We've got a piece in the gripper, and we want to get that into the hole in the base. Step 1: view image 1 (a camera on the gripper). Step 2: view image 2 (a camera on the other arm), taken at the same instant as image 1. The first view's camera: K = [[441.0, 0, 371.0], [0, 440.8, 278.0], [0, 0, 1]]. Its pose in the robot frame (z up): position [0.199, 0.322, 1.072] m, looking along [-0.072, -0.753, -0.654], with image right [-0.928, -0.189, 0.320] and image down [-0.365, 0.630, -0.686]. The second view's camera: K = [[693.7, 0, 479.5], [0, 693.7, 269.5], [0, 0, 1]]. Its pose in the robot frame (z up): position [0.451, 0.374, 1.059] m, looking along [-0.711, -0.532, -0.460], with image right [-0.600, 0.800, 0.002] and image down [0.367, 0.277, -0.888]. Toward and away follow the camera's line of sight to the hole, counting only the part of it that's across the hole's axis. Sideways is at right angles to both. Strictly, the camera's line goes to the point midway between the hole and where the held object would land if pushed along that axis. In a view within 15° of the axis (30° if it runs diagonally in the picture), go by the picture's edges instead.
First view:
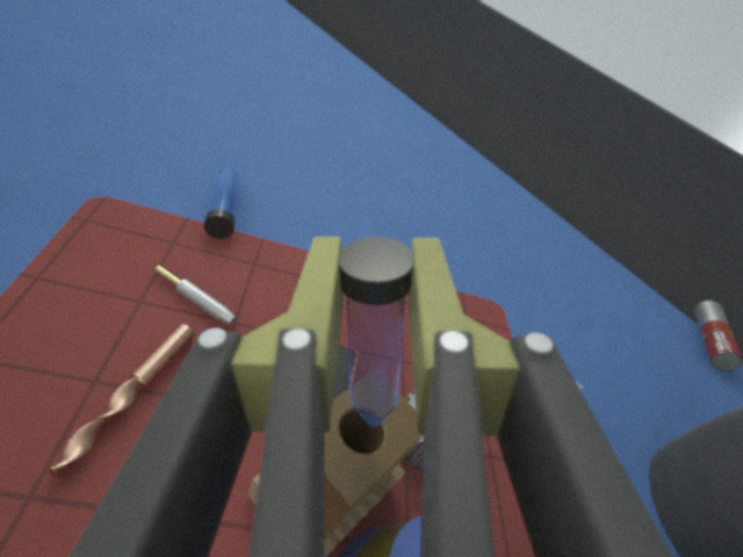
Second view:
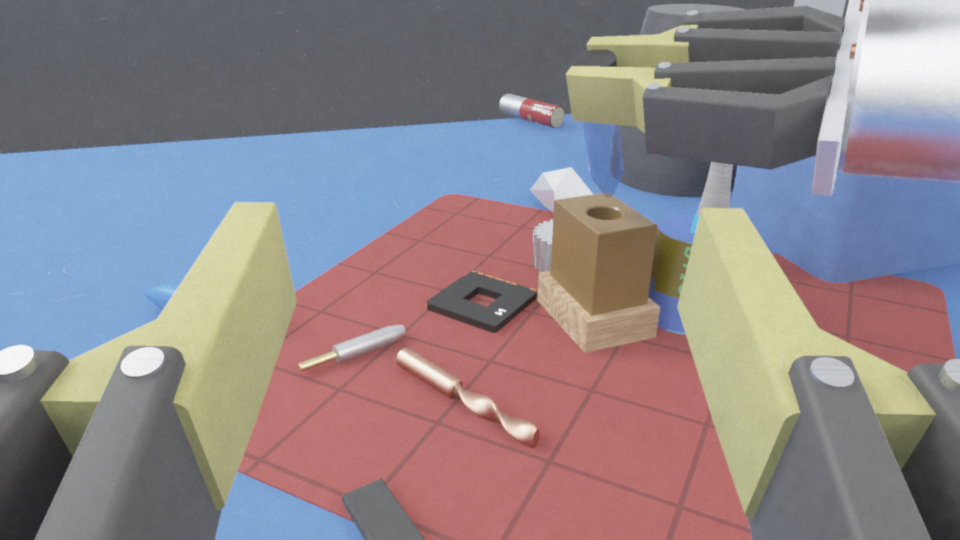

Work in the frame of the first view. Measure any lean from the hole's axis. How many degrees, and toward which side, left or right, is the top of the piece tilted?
19 degrees, left
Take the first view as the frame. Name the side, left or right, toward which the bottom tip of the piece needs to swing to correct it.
left
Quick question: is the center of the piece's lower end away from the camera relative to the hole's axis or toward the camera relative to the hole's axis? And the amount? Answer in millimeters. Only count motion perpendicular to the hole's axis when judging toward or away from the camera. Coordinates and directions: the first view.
toward, 0.3 mm
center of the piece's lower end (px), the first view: (374, 422)
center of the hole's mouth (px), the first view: (362, 429)
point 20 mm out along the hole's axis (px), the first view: (381, 401)
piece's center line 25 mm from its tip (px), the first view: (374, 374)
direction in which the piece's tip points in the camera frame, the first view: [0.00, 0.78, 0.62]
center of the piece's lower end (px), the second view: (609, 195)
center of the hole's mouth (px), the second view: (604, 212)
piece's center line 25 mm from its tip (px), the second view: (603, 150)
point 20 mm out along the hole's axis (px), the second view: (608, 172)
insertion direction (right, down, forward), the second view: [0.00, 0.89, 0.46]
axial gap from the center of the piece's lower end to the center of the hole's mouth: 8.4 mm
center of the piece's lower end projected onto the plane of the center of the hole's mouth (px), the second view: (607, 211)
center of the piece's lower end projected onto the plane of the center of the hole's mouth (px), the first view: (366, 433)
